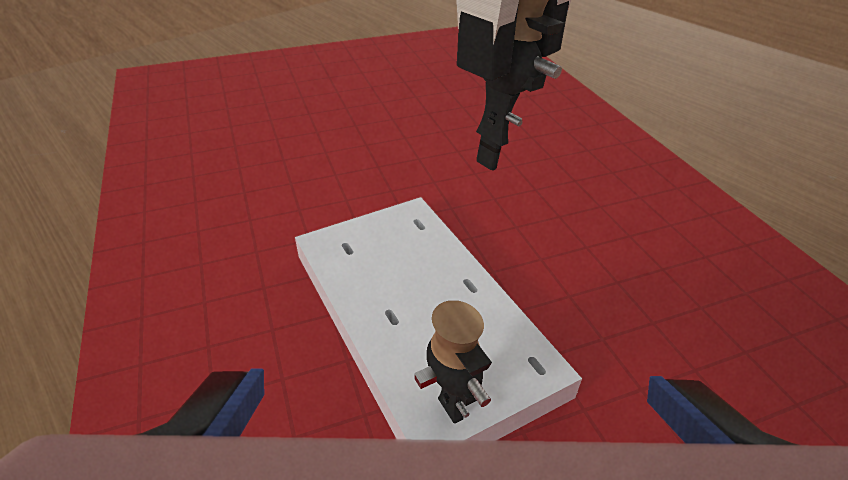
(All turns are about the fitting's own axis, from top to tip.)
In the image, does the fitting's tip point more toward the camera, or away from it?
Away
